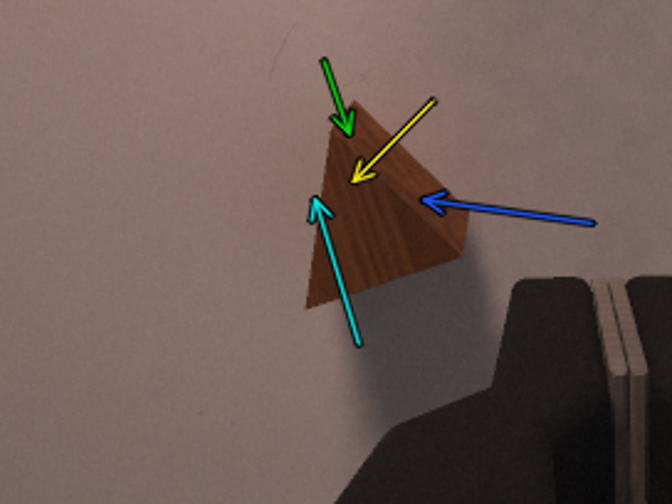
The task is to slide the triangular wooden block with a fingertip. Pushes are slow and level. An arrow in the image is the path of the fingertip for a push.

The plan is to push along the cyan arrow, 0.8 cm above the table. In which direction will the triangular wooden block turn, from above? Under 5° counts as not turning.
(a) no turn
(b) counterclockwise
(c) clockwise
c
